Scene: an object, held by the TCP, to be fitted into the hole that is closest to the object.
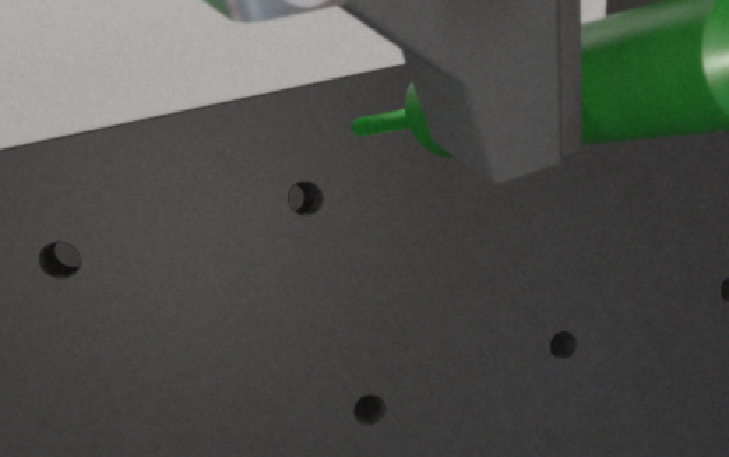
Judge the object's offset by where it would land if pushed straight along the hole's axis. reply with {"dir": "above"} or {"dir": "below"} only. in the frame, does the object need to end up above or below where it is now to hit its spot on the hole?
{"dir": "below"}
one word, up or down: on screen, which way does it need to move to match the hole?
down
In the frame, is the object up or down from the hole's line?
It's up from the line in the frame.
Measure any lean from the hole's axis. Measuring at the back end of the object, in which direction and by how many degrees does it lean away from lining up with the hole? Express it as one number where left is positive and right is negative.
-10°
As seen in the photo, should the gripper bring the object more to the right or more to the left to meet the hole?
It should bring it more to the left.
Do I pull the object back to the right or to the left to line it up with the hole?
left
